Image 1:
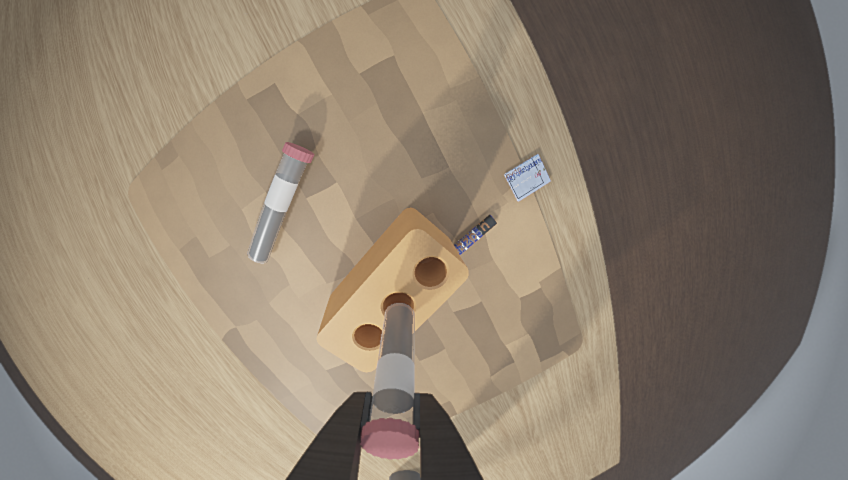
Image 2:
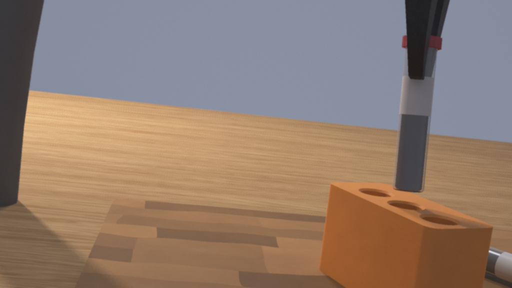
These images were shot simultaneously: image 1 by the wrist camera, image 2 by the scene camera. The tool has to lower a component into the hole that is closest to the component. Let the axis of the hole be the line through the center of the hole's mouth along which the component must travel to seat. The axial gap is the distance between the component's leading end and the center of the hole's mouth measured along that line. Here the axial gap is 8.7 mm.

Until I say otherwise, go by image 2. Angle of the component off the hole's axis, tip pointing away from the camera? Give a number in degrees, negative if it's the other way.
-6
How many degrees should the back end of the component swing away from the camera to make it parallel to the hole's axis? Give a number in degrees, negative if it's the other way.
-6
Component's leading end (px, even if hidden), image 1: (400, 314)
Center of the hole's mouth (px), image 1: (398, 307)
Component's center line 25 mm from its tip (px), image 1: (397, 341)
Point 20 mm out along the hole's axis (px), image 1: (399, 325)
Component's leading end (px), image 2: (408, 190)
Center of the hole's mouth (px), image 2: (406, 205)
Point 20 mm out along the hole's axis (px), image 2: (411, 171)
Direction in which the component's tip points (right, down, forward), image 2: [-0.09, 1.00, 0.04]
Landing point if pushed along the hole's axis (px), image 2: (405, 205)
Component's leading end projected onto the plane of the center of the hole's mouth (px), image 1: (399, 307)
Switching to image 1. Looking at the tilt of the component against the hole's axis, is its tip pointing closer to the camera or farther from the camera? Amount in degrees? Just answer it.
4 deg closer
